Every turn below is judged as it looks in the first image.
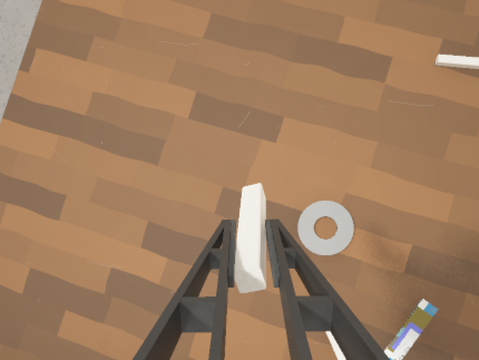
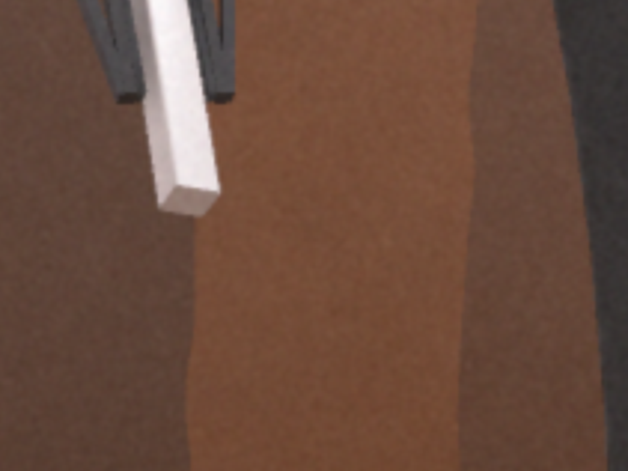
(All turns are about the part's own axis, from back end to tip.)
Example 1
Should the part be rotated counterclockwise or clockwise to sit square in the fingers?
Clockwise

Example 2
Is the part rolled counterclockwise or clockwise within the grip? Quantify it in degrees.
16° counterclockwise
